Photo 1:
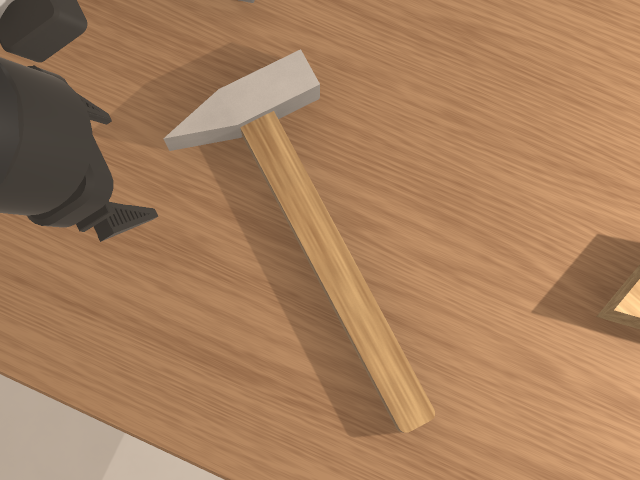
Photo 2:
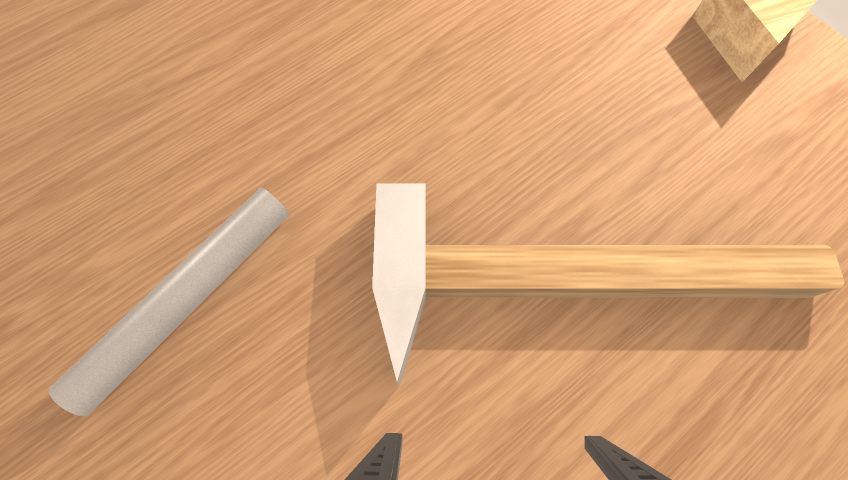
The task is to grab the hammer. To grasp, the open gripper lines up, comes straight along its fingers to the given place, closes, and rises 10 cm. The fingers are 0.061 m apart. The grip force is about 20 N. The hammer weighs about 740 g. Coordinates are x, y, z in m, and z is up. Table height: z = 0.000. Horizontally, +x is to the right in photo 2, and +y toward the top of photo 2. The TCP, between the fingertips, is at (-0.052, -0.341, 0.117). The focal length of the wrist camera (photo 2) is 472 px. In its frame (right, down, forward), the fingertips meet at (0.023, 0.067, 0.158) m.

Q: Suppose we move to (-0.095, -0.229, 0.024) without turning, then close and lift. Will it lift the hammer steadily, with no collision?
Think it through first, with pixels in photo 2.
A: Open fingertips: (342, 232) and (442, 233)
Their height above the table: 0.024 m
Way in: clear.
The fingers overlap it by 0.007 m from their tips.
Width at the pads: 0.030 m
Once gripped, the pads press on it head-on.
Weight: about 740 g
Center of mass: (427, 264)
The pads can hold that.
Answer: Yes

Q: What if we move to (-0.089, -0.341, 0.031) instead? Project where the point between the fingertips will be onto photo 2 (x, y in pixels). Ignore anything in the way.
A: (397, 432)

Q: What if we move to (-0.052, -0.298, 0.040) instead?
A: (469, 345)

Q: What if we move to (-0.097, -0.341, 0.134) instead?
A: (352, 443)

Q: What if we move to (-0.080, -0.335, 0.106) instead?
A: (411, 421)
